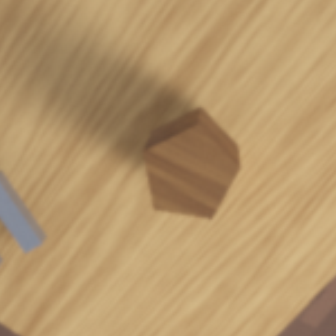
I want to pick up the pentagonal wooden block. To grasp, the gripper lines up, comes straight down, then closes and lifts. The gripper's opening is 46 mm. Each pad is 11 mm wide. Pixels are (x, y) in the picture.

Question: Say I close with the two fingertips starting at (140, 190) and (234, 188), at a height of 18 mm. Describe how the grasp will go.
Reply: It's held firmly, and lifts cleanly.
